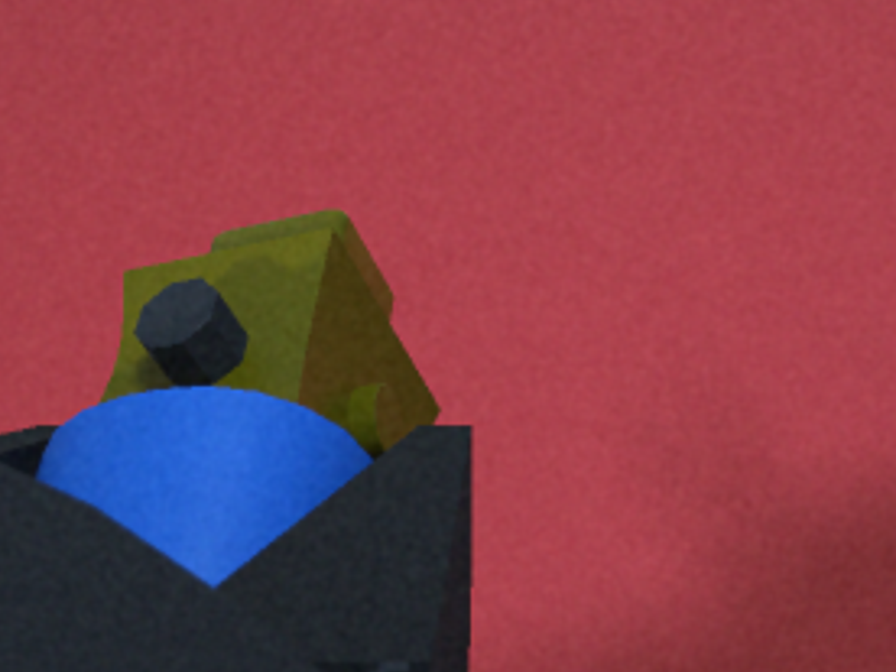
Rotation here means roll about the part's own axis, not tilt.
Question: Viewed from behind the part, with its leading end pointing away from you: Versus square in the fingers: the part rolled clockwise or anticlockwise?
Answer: Anticlockwise

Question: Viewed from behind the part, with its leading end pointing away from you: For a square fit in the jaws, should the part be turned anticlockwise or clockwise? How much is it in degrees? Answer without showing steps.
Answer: Clockwise, 16.0°
